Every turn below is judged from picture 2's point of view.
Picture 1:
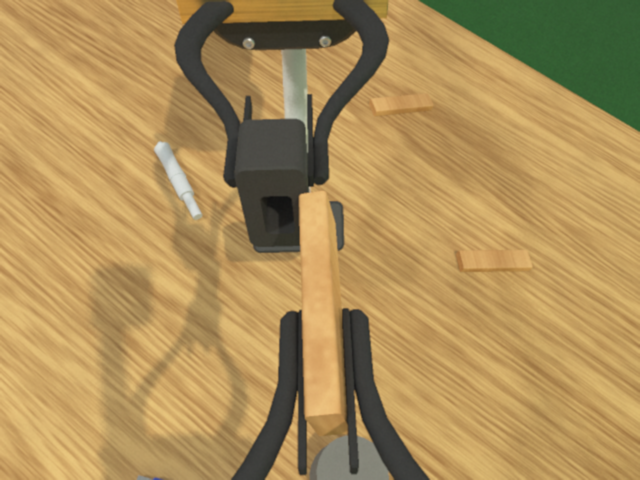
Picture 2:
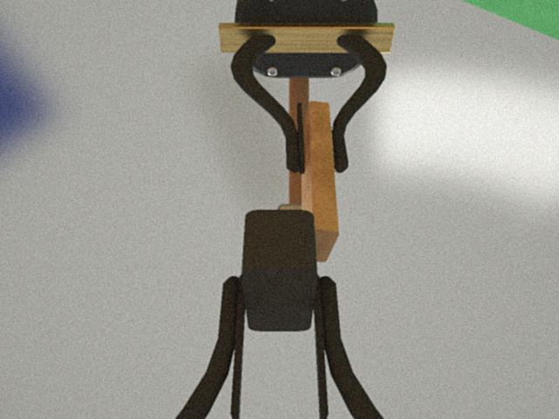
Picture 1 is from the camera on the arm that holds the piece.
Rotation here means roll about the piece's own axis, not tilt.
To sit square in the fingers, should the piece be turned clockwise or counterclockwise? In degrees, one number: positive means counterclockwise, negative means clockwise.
10

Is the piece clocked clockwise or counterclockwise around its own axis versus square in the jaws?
Clockwise

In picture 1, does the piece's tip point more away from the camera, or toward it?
Away
